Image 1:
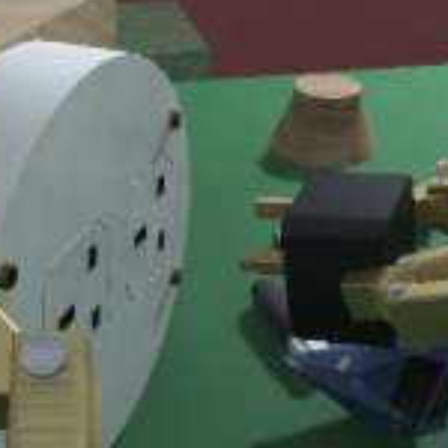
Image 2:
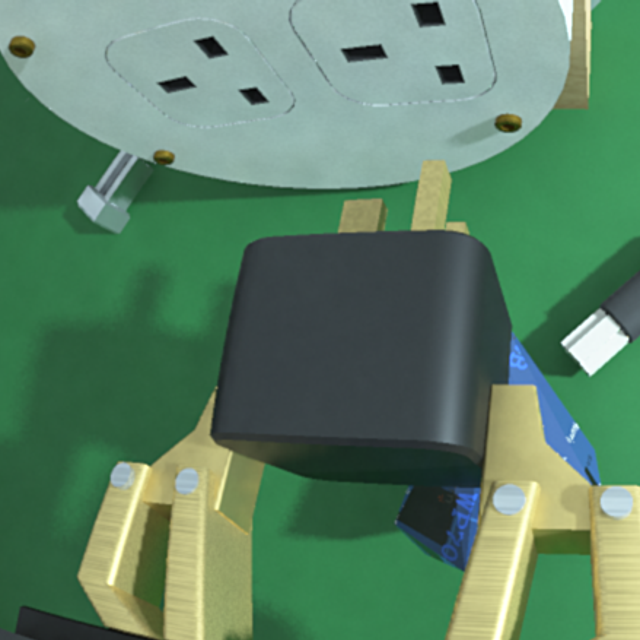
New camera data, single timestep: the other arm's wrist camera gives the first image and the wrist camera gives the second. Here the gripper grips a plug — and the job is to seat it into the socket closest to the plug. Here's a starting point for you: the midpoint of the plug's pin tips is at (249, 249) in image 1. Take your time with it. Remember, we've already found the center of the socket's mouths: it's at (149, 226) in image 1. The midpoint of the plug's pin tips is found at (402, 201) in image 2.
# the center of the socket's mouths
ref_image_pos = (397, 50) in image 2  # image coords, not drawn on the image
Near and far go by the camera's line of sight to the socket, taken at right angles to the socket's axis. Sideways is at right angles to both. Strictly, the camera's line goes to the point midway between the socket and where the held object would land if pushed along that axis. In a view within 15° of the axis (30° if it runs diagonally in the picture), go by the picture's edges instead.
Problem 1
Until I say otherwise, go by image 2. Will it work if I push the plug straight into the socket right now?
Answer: Not yet. Swing the plug's tail end 3.2° right and 8.3° away from the camera, pivoting on its leading end. Shift the plug 6 mm left and 2 mm towards the camera. Then slide it straight in.
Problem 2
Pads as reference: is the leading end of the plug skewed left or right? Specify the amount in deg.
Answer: 0.2° right
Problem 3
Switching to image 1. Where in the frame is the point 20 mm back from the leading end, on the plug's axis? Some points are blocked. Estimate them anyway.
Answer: (306, 253)
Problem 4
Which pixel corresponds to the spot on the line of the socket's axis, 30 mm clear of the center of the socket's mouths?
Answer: (232, 244)
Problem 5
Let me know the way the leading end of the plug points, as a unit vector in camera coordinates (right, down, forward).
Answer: [-0.93, -0.05, 0.37]
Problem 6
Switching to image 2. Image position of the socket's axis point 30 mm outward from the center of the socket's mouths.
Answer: (376, 174)
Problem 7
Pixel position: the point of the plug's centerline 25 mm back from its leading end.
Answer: (383, 320)
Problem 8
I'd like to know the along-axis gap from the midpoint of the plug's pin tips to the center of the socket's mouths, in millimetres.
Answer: 35
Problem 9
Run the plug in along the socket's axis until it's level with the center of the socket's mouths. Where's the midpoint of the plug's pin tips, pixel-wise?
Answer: (422, 57)
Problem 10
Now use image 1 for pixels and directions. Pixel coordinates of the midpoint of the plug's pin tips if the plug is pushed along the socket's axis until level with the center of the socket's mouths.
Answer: (155, 229)
